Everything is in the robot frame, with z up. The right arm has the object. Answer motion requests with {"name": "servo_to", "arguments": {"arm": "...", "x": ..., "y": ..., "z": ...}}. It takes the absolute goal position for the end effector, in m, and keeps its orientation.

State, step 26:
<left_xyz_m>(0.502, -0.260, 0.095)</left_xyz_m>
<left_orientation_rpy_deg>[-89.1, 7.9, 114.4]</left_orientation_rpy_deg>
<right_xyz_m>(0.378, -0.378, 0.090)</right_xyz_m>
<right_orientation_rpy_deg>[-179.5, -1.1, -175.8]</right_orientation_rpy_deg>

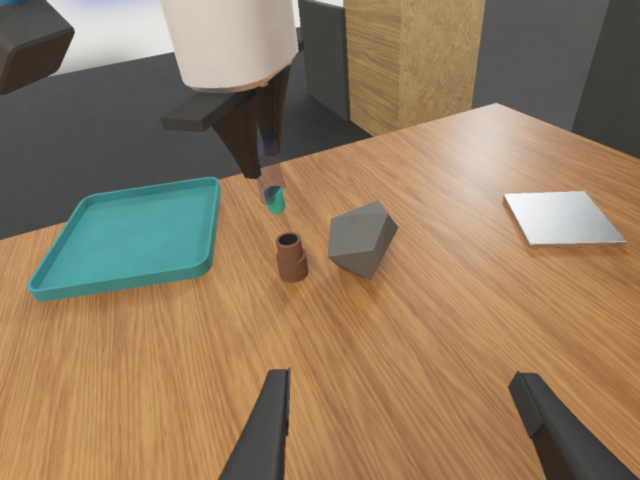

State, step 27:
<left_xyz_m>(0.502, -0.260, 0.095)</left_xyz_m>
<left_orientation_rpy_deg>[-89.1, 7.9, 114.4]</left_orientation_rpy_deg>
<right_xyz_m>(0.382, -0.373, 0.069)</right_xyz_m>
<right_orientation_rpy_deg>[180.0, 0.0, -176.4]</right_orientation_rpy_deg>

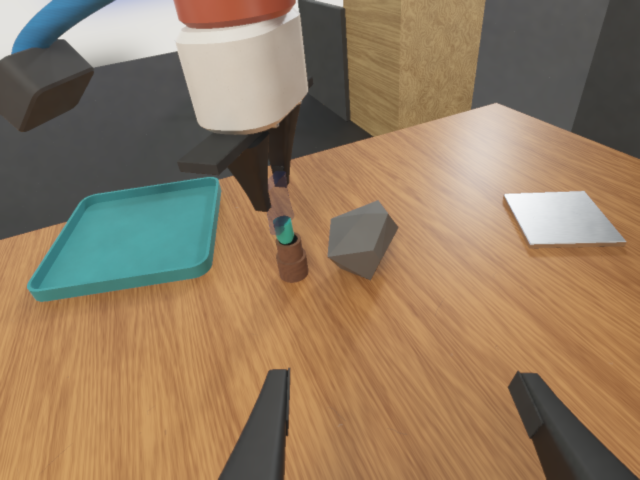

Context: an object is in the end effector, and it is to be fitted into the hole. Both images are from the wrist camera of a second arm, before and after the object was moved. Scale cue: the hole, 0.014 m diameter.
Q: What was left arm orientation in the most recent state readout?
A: [-89.1, 7.9, 114.4]
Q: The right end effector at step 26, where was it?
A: (0.378, -0.378, 0.090)
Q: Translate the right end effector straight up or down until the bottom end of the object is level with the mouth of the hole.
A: {"name": "servo_to", "arguments": {"arm": "right", "x": 0.382, "y": -0.373, "z": 0.067}}
